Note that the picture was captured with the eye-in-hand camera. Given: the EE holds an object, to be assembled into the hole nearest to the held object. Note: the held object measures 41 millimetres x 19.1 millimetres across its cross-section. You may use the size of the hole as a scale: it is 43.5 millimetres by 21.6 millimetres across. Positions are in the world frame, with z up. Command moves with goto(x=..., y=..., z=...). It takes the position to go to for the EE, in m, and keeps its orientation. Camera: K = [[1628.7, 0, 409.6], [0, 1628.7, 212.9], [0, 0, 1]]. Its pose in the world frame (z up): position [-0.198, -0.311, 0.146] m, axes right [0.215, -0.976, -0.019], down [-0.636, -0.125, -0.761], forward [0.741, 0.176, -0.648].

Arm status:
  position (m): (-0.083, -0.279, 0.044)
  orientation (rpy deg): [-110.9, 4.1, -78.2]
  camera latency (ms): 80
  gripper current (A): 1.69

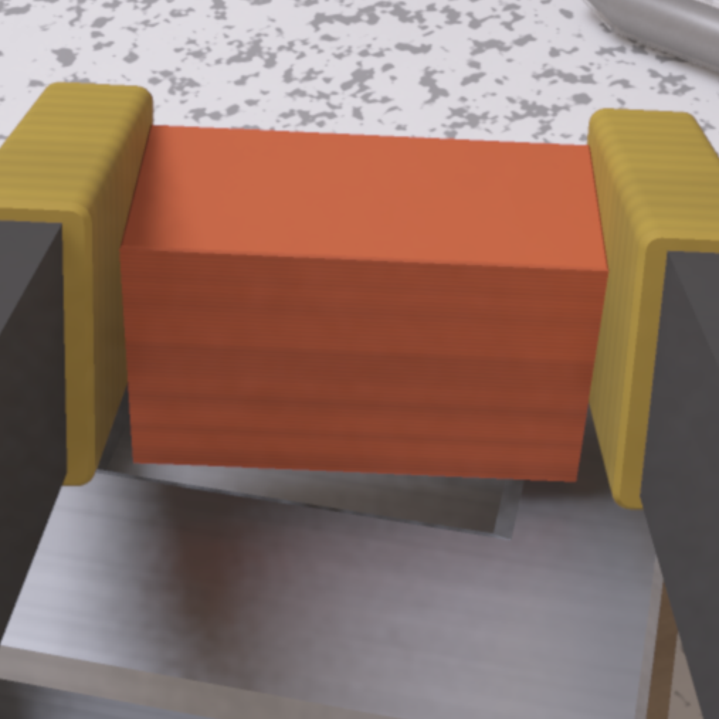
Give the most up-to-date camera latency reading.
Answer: 80 ms
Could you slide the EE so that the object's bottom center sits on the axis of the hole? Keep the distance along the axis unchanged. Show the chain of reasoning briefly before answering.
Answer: Now at (-0.083, -0.279, 0.044)
Move by (0.002, 0.007, 0.000)
x: -0.083 + 0.002 = -0.081
y: -0.279 + 0.007 = -0.272
z: 0.044 + 0.000 = 0.044
Answer: goto(x=-0.081, y=-0.272, z=0.044)
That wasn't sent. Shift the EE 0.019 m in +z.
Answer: goto(x=-0.083, y=-0.279, z=0.063)
